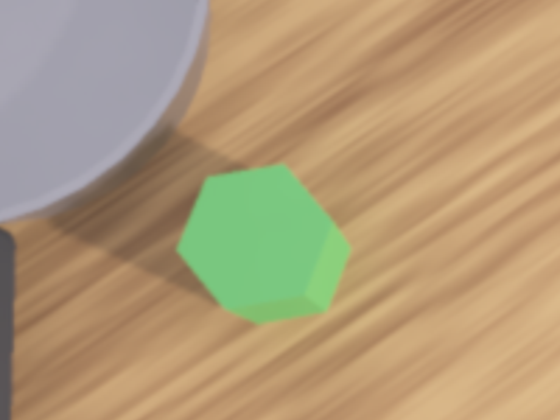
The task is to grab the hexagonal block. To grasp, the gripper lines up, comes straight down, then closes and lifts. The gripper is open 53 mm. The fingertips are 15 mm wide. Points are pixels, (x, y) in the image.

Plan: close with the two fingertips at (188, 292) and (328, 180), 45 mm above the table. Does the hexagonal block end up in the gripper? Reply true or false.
false
